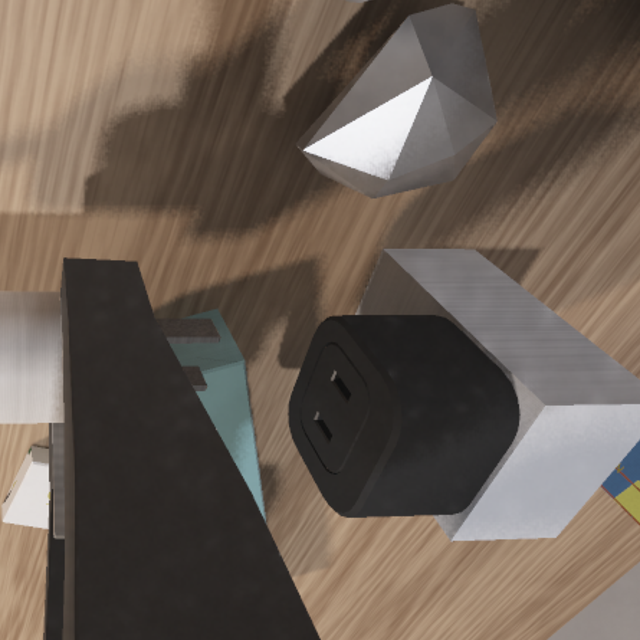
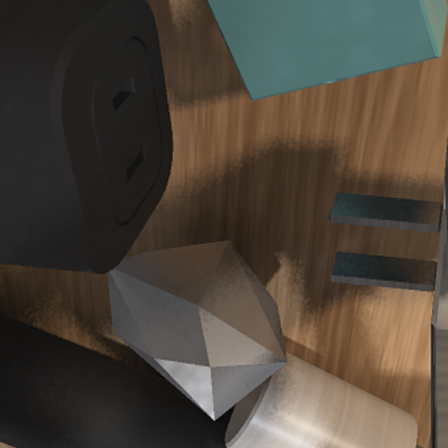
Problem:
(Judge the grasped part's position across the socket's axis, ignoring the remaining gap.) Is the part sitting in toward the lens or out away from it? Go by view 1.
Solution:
in
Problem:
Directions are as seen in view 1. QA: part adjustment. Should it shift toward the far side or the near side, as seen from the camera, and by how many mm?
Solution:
Far side, 11.8 mm
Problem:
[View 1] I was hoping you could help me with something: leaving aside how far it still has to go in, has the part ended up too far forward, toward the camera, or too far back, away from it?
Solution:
forward
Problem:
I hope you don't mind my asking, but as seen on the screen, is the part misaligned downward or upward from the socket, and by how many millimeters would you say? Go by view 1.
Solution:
Upward, 11.6 mm
